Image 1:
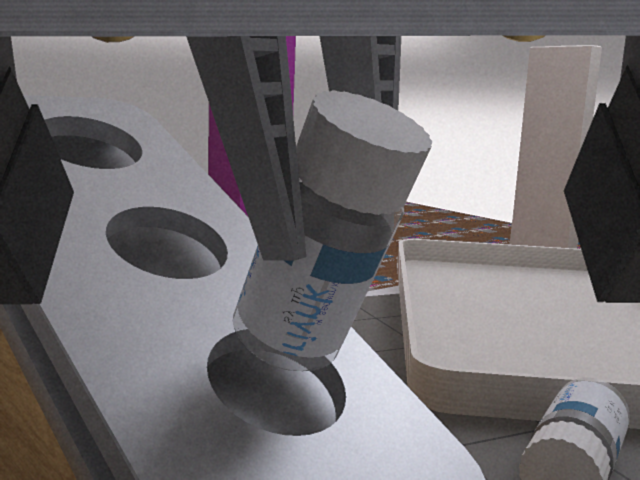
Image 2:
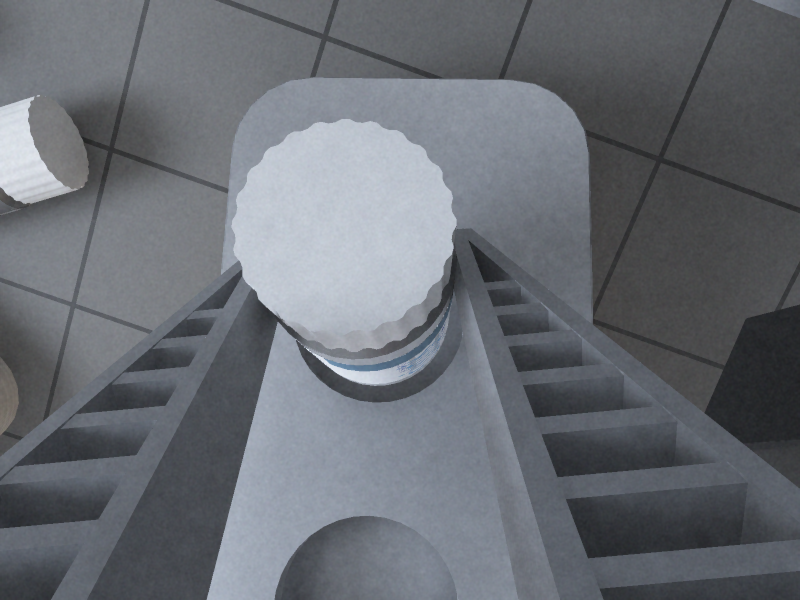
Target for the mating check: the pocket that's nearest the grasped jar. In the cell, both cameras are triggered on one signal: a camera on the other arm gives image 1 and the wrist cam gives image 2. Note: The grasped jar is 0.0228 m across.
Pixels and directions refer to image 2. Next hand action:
It's lined up and straight, so slide it straight in.
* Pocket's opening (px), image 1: (278, 377)
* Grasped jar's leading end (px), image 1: (284, 337)
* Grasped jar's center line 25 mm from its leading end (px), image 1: (324, 239)
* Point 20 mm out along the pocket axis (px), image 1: (308, 306)
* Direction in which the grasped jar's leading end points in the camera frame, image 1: [-0.33, 0.81, 0.49]
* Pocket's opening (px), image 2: (378, 315)
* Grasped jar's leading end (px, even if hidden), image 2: (378, 317)
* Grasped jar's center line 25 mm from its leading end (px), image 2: (365, 282)
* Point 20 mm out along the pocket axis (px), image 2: (369, 291)
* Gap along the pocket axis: 10 mm
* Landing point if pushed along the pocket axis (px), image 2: (382, 327)
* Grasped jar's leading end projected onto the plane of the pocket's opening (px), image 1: (269, 372)
